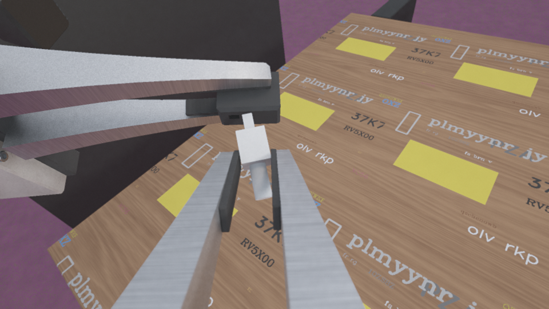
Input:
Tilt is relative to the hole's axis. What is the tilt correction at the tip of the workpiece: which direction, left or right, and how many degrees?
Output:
Right, 10°
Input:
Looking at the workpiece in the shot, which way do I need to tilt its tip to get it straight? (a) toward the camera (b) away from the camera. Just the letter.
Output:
b
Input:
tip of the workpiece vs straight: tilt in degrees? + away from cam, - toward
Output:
-3°
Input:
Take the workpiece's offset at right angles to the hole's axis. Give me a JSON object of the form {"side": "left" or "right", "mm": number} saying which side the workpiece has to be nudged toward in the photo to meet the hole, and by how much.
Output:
{"side": "left", "mm": 5}
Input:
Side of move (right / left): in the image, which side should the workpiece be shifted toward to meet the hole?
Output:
Left
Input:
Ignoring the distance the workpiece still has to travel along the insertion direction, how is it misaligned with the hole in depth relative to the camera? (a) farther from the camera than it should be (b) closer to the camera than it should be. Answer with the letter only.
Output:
b
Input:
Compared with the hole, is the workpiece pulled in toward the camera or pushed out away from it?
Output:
Pulled in
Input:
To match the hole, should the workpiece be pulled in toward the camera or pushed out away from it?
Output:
Pushed out
